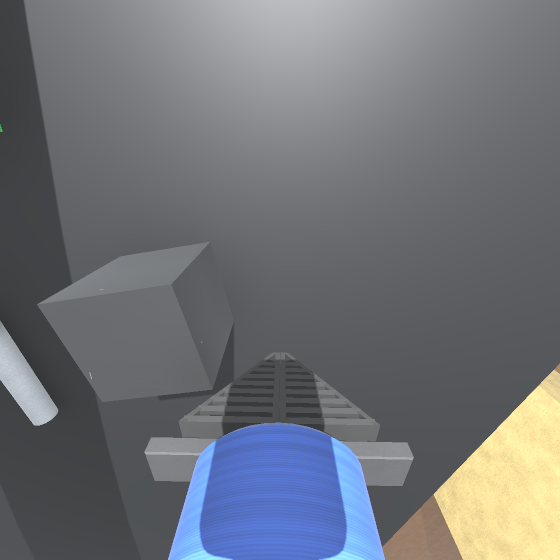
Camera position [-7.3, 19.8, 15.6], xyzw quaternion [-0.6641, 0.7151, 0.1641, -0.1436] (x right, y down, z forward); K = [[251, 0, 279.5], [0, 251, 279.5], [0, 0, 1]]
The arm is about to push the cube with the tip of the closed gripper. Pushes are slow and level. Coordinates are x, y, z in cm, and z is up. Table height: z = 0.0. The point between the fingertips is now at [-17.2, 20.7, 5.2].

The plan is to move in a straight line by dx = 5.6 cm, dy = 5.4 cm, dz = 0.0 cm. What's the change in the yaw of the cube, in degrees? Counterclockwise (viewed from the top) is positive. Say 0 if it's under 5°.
29
